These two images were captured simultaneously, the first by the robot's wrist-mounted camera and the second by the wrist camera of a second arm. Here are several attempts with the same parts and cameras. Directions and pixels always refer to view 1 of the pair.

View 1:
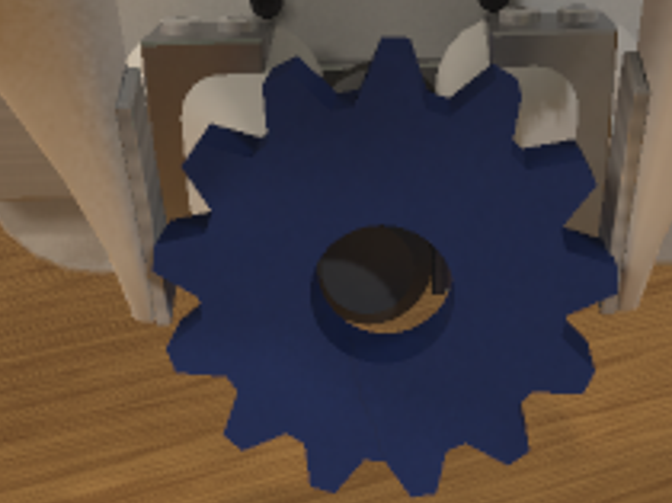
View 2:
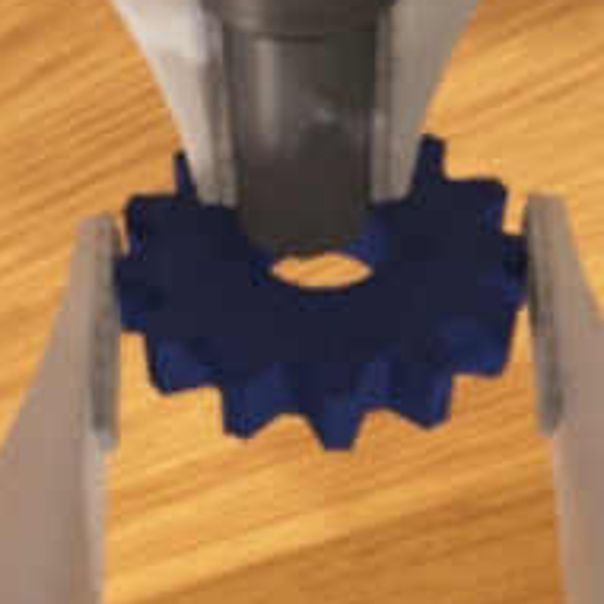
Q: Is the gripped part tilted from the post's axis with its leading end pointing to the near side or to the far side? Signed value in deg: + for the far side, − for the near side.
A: 0
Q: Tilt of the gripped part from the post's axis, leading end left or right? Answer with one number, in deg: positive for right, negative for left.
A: 1
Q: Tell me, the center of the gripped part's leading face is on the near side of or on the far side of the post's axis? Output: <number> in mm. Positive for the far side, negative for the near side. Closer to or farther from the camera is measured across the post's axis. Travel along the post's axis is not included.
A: -0.6
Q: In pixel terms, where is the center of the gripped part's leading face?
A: (385, 268)
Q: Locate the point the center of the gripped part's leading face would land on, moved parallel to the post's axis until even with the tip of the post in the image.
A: (385, 265)
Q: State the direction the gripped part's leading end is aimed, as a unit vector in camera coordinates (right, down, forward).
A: [0.07, -0.50, 0.86]

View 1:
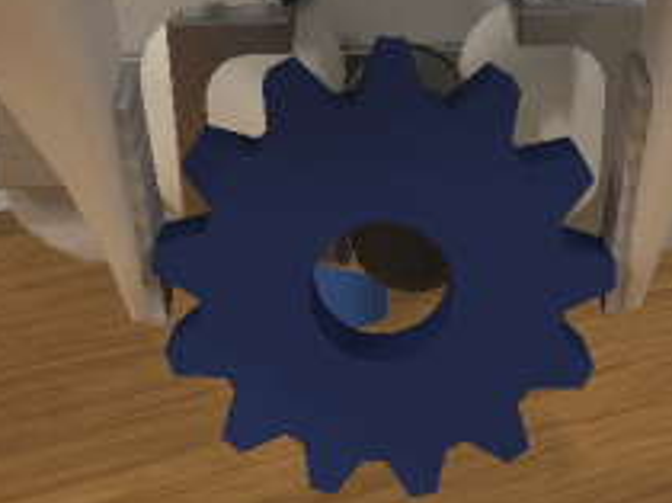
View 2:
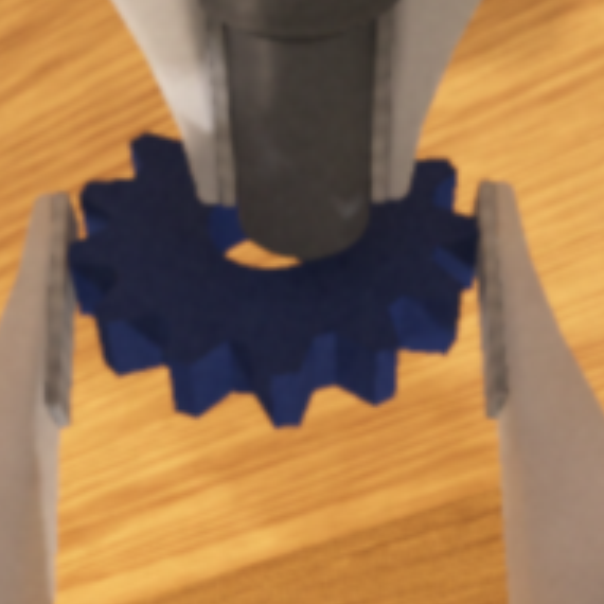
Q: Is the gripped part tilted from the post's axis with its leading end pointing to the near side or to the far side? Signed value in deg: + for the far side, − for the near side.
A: 0
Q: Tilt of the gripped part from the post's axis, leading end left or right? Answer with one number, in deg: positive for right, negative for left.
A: 0
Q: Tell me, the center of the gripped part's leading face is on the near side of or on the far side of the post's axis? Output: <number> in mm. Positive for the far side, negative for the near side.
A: 2.9
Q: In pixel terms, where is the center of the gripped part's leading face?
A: (381, 268)
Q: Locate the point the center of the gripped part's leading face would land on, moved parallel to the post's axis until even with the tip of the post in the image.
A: (381, 264)
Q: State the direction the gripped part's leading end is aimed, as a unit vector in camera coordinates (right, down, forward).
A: [0.03, -0.48, 0.88]
